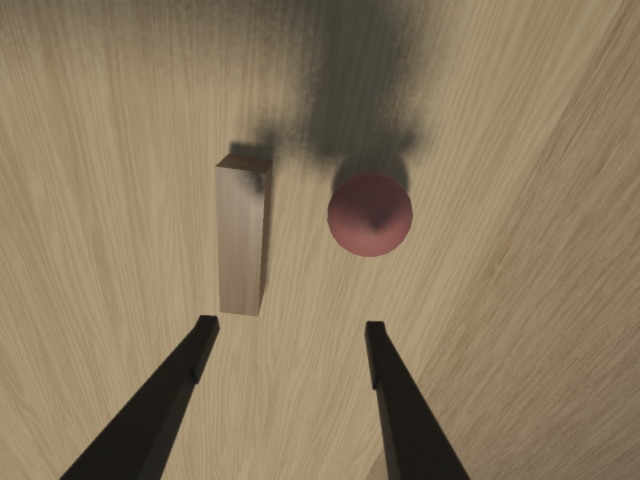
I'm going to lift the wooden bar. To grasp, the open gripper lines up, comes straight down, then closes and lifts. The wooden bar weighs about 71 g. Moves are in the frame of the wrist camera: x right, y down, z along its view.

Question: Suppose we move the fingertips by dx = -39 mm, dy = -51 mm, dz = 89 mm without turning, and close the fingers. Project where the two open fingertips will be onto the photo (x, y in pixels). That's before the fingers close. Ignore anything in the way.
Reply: (206, 219) and (294, 222)

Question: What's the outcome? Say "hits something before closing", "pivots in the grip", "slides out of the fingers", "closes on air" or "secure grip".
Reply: secure grip
